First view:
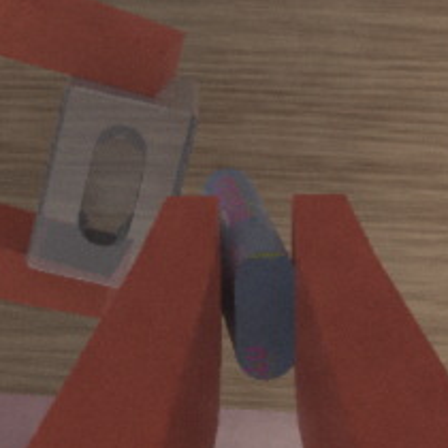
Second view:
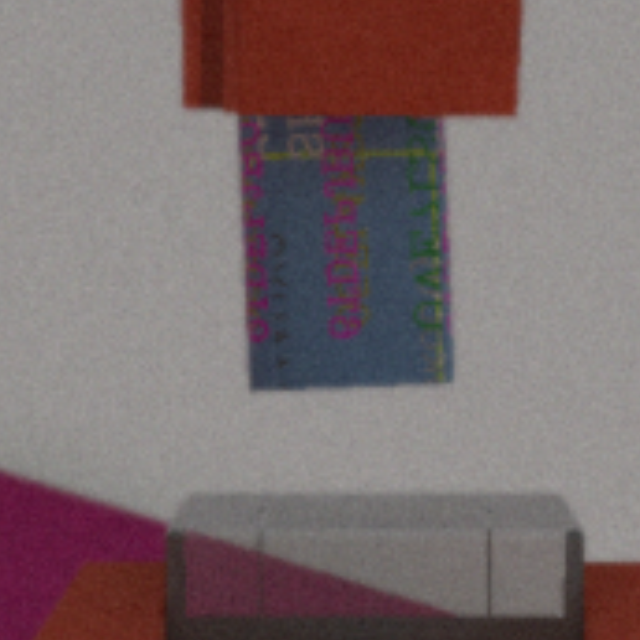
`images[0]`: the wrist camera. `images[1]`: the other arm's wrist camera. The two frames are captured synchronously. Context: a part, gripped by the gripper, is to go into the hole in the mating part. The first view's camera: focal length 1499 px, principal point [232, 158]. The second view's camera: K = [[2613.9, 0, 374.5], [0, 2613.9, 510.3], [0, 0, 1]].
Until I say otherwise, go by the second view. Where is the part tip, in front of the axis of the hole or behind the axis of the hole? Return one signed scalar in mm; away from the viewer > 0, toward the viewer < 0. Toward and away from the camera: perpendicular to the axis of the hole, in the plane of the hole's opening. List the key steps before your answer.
The second view: leading end at [352, 387], hole at [374, 511]
The first view: leading end at [229, 223], hole at [111, 193]
Let g be the gap along the axis, d the offset away from the second view's camera, and s the offset to the right in the second view
s ≈ -1.6 mm
In the second view it looks 9.1 mm out along the axis: 0.99 g + 0.14 d = 9.1
In the first view it looks 16.5 mm across the axis (right is positive): 1.0 d - 0.03 s = 16.5
Solving: g = 6.9 mm, d = 16.5 mm
Answer: 16.5

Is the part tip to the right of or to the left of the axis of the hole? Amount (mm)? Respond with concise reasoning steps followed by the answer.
Leading end at [352, 387], hole at [374, 511]
Gap along the axis ≈ 6.9 mm
Pushed straight in, it lands at [352, 479]
Its miss has a component of 22.4 px to the left
Scale that way ≈ 14.08 px/mm
Offset = 22.4 / 14.08 = 1.6 mm
Answer: Left, 1.6 mm

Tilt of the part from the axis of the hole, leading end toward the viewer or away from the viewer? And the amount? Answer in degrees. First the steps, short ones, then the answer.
If it were straight, the part would be seen about 85° from end-on
It's seen about 90° from end-on
Its back end leans 90 - 85 = 5° away from the viewer, so its leading end points toward the viewer
Answer: Toward, 5°

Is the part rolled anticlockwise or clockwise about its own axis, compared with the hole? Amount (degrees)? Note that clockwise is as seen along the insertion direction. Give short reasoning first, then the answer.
Across its leading end, its midline runs from [251, 391] to [451, 383]
Matched to the hole, that would run from [249, 391] to [455, 383]
So it's rolled about 15° anticlockwise
Answer: Anticlockwise, 15°
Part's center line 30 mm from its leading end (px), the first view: [259, 297]
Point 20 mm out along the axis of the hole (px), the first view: [101, 238]
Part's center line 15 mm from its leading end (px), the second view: [344, 183]
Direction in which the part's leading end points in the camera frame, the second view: [0.04, 1.00, 0.05]
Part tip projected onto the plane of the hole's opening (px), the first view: [228, 208]

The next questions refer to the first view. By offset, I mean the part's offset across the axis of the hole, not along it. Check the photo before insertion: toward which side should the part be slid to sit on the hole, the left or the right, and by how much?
The left, 16.5 mm

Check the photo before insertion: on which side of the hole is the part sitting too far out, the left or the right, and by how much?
The right, 16.5 mm

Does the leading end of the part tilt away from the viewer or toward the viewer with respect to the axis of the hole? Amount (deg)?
Away, 1°
